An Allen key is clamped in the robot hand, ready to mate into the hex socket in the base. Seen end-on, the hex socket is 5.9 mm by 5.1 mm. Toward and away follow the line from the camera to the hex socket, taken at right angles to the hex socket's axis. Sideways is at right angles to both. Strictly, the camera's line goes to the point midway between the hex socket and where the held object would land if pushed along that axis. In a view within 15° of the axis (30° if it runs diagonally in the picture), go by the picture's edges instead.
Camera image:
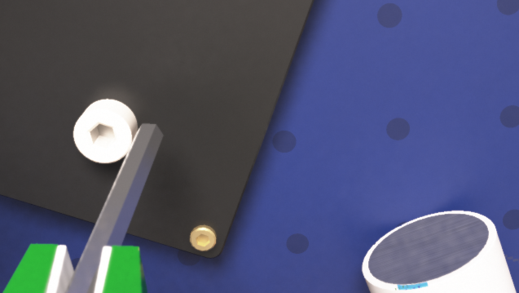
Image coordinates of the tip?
(150, 133)
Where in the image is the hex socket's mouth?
(102, 137)
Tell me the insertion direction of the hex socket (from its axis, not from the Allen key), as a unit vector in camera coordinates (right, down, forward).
[-0.05, -0.37, 0.93]
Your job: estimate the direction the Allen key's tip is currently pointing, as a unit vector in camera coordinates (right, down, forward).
[-0.01, -0.49, 0.87]
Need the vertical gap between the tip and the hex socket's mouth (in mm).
8.1 mm
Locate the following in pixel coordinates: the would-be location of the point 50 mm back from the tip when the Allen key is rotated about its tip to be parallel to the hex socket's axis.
(98, 243)
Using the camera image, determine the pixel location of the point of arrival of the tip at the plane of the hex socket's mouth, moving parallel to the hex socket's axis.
(156, 121)
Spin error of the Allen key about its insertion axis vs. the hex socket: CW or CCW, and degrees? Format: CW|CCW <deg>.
CCW 18
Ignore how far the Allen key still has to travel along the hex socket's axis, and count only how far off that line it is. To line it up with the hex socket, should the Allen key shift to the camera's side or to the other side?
the other side
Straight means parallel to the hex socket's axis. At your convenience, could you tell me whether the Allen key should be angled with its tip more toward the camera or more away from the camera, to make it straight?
Away
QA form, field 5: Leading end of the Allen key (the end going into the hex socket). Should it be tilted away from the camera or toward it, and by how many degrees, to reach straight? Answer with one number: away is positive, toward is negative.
8°
